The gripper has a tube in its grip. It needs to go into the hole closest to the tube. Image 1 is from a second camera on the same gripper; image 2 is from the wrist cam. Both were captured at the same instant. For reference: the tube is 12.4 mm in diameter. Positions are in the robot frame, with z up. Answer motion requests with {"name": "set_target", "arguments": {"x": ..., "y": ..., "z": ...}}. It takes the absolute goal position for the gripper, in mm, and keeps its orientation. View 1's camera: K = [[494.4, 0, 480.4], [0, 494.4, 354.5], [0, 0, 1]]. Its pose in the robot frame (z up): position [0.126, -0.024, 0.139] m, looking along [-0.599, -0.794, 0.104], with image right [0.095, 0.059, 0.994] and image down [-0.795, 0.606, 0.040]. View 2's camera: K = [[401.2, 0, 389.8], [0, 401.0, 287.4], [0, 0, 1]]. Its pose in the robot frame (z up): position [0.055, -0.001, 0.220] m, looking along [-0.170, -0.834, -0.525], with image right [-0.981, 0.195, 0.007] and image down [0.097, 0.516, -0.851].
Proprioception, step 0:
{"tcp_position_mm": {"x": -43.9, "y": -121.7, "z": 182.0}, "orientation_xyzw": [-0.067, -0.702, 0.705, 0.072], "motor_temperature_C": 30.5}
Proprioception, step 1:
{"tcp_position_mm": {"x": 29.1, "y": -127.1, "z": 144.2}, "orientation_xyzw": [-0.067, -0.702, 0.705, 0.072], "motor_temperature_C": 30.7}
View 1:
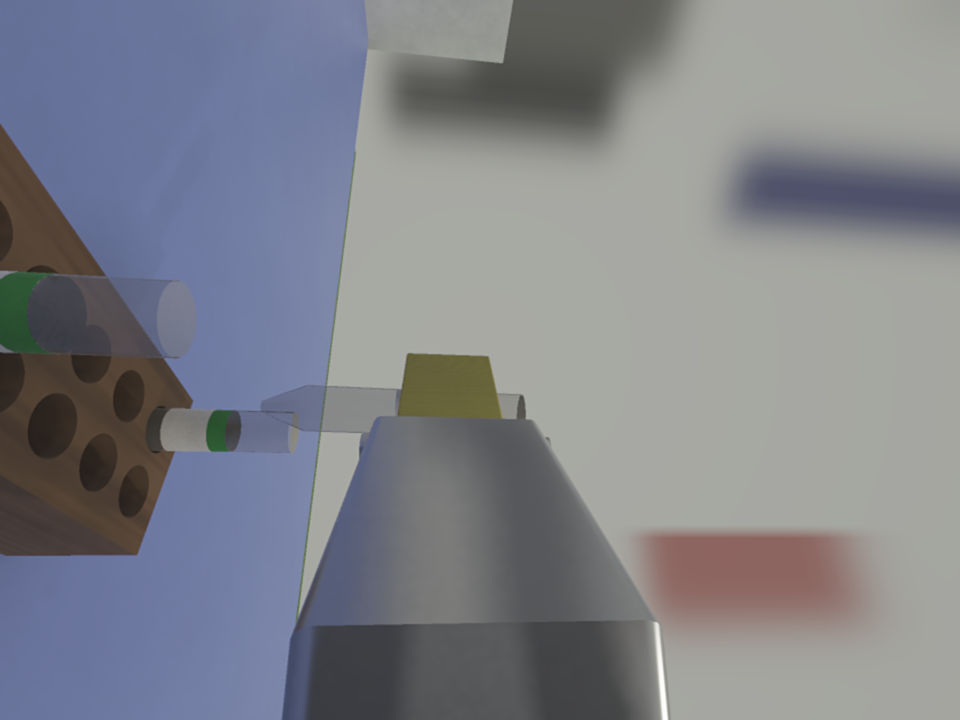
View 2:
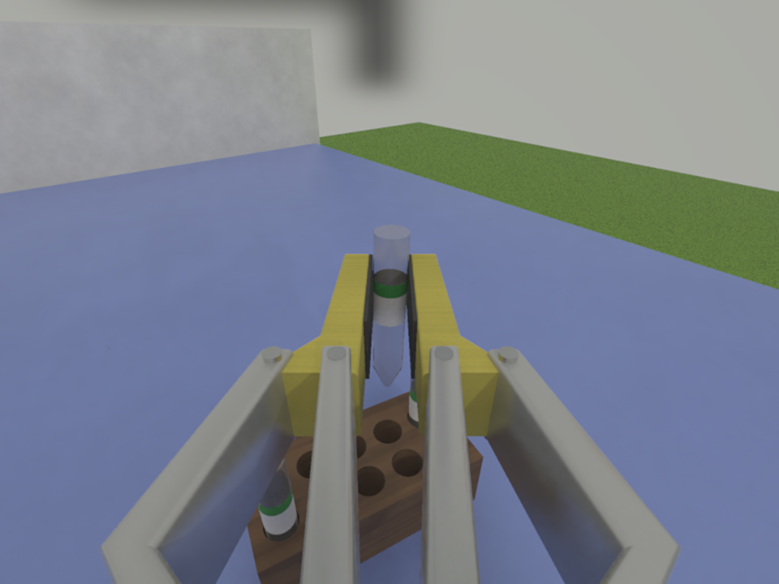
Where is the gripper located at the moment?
{"x": 29.1, "y": -127.1, "z": 144.2}
